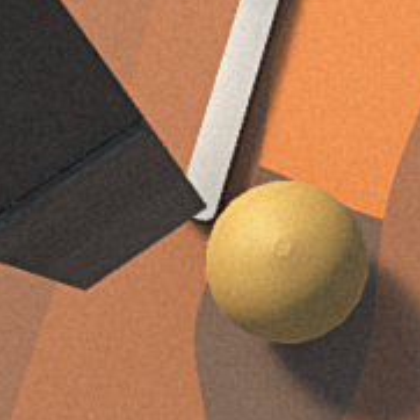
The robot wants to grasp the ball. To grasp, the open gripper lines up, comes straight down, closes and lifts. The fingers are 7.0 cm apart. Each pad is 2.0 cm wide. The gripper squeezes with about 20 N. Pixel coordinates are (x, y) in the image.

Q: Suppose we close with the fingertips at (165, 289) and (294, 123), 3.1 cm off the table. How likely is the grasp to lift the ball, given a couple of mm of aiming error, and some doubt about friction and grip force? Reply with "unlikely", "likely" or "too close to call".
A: unlikely
